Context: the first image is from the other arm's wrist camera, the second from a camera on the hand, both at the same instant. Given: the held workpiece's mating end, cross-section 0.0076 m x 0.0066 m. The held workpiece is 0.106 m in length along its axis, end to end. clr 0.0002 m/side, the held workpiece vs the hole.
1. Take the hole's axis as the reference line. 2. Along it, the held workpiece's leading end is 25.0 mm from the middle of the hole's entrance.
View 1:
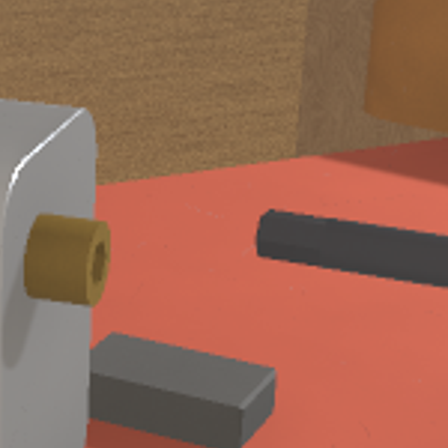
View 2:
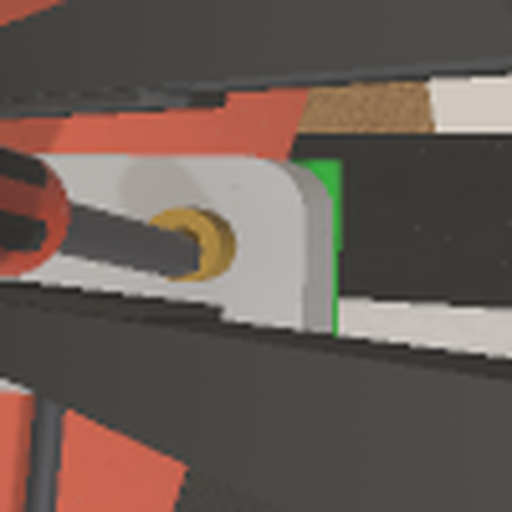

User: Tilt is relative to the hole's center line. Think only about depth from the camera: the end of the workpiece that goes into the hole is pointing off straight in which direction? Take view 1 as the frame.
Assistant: Away from the camera
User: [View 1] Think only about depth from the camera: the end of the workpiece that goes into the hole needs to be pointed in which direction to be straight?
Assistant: Toward the camera
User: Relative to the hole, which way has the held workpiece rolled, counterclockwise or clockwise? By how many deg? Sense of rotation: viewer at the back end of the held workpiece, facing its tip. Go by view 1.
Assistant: Unclear from this view: probably between 27° clockwise and 1° counterclockwise. A closer look or another angle would help.
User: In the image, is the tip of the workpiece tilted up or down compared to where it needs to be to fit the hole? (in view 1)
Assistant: up
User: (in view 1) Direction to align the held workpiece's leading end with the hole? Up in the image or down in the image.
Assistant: Down
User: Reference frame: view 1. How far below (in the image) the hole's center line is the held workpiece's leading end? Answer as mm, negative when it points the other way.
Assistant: -8.1
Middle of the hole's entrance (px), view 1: [98, 264]
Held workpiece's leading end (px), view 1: [261, 232]
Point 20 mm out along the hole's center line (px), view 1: [223, 281]
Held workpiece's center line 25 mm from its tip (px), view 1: [427, 258]
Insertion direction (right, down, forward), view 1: [-0.95, -0.15, 0.27]
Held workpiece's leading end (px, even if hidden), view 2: [180, 256]
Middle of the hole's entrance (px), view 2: [179, 244]
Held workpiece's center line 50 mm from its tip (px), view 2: [61, 226]
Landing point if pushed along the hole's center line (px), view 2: [227, 254]
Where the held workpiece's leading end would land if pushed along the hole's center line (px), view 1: [102, 212]
